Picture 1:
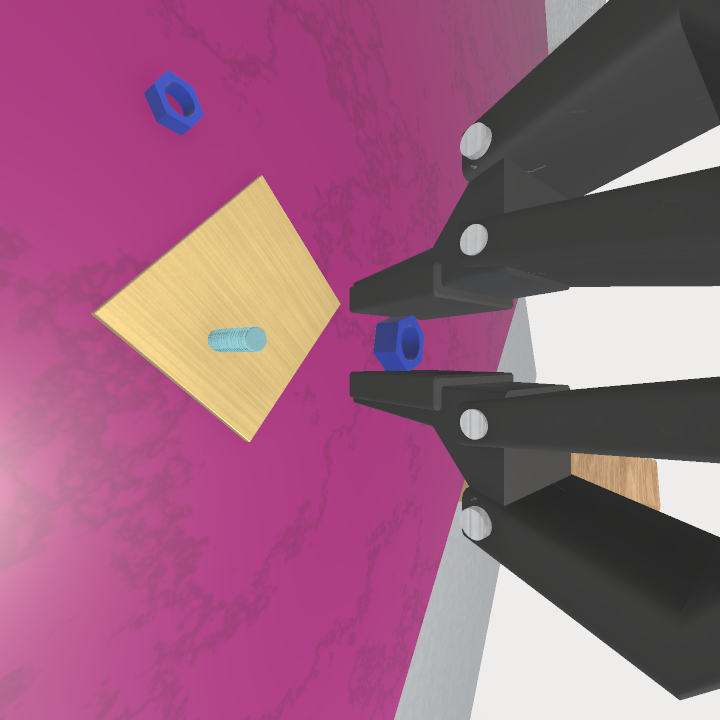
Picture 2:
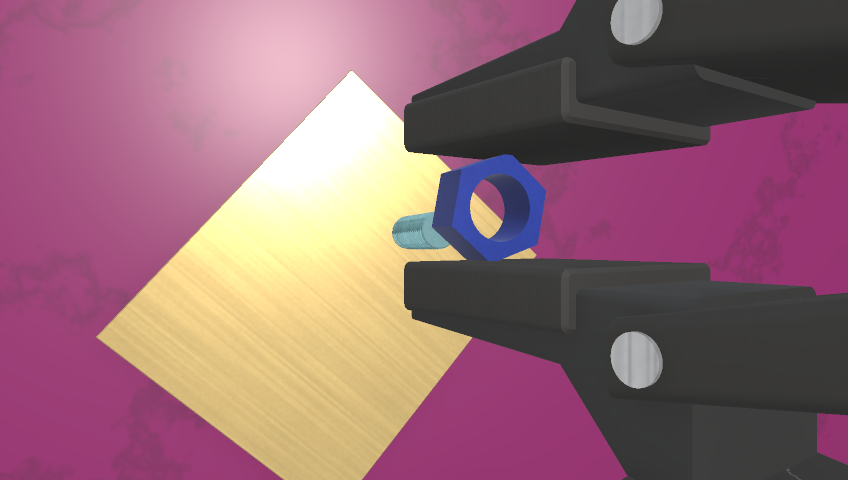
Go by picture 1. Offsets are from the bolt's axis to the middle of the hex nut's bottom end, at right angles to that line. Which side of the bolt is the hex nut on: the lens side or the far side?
the far side
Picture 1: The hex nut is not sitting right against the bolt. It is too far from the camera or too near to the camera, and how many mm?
Too far from the camera, by 10.1 mm.
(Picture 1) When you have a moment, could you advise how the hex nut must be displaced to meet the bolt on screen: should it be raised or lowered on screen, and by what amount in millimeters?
Raised, 2.2 mm
